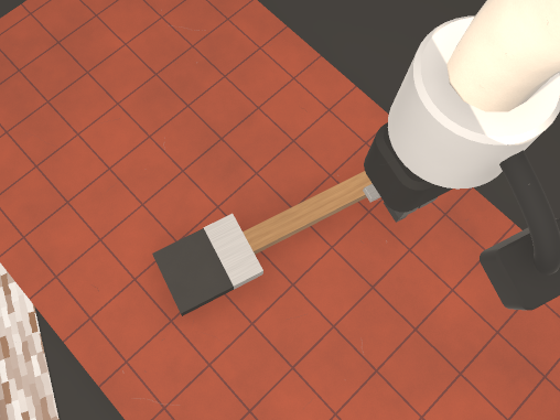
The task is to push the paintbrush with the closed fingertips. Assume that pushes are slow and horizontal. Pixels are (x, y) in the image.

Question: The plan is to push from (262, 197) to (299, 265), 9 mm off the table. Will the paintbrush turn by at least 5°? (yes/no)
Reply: yes
